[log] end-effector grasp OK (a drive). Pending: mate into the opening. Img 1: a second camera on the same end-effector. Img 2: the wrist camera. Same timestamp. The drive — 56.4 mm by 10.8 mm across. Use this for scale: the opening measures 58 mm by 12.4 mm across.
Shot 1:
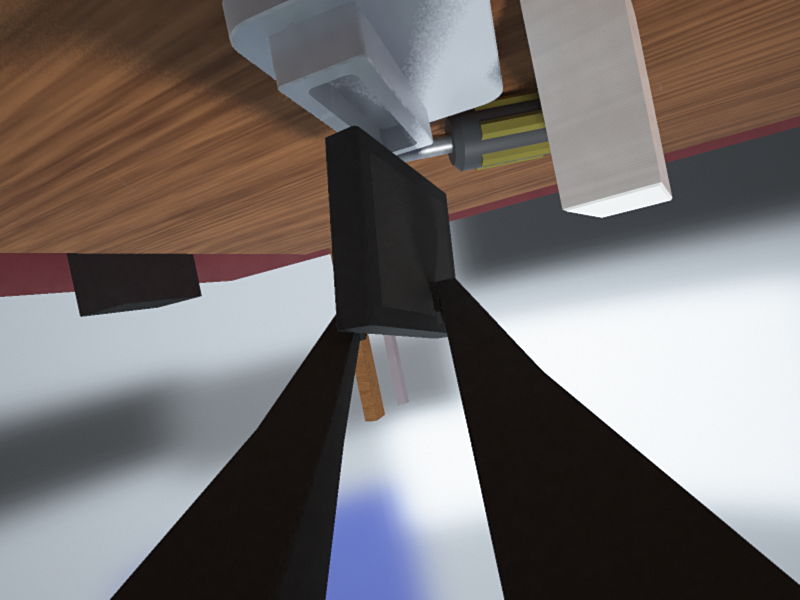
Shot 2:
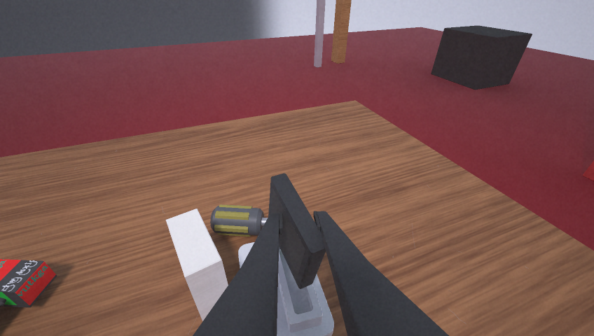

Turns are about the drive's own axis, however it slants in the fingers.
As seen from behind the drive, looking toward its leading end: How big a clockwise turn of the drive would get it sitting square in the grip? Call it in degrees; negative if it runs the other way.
23
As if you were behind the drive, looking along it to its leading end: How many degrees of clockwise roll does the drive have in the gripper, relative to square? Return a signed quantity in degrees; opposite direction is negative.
-23
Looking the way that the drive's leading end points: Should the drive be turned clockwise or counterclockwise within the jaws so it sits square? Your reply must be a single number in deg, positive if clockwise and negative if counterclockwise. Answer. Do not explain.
23
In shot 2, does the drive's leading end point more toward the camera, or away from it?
Away
